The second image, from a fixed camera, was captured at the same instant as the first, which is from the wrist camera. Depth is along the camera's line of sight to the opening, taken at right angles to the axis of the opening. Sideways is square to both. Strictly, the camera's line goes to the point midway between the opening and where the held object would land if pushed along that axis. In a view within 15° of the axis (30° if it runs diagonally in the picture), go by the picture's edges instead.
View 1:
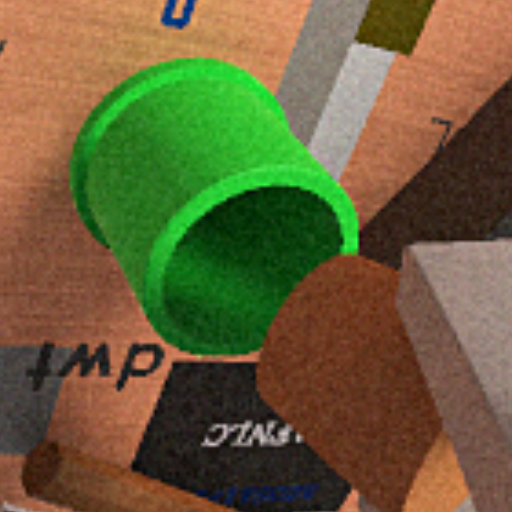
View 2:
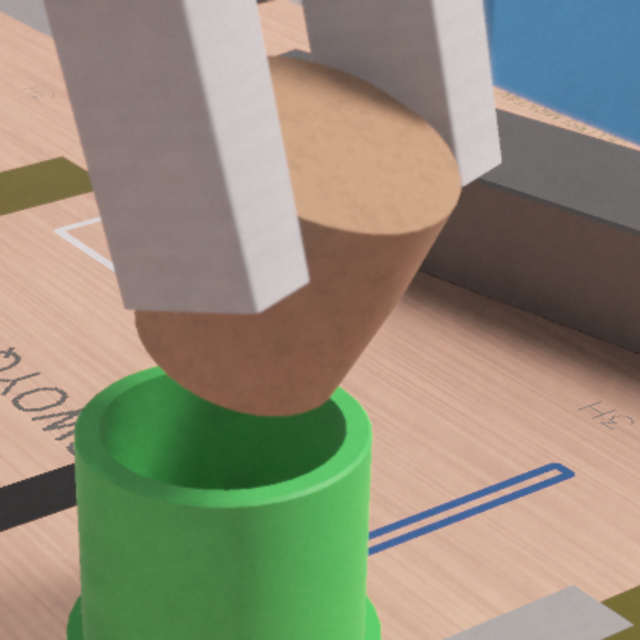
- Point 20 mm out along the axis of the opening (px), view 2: (221, 265)
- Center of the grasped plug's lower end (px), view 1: (317, 331)
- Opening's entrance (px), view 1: (255, 269)
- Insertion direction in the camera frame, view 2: [0.04, 0.87, 0.49]
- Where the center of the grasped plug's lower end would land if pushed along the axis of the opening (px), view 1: (278, 274)
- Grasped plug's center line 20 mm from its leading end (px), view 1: (433, 410)
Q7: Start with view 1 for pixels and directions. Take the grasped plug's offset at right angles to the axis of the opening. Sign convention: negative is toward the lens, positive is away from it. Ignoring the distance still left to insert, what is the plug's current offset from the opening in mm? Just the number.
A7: 4
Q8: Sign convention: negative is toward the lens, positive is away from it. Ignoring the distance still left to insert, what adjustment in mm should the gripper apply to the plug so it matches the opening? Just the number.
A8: -4
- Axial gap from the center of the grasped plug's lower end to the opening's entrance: 13 mm
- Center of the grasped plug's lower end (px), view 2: (239, 339)
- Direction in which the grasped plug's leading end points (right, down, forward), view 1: [-0.63, -0.55, 0.55]
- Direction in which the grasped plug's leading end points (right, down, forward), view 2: [-0.27, 0.71, 0.65]
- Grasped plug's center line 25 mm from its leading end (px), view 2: (317, 156)
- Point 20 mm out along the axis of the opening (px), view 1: (317, 361)
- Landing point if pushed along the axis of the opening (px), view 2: (238, 442)
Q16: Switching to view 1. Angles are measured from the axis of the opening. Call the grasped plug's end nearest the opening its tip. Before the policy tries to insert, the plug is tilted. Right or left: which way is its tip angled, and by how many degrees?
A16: Left, 19.6 degrees
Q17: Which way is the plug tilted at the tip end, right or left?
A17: Left
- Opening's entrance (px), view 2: (222, 425)
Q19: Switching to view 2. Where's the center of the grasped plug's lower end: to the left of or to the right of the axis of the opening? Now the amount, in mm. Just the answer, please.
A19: Right, 2 mm
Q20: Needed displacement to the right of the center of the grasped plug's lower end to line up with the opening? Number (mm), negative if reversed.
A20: -2
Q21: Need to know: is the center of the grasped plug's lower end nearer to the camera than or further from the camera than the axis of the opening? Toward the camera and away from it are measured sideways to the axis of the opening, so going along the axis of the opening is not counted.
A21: Nearer
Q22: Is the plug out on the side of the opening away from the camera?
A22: No
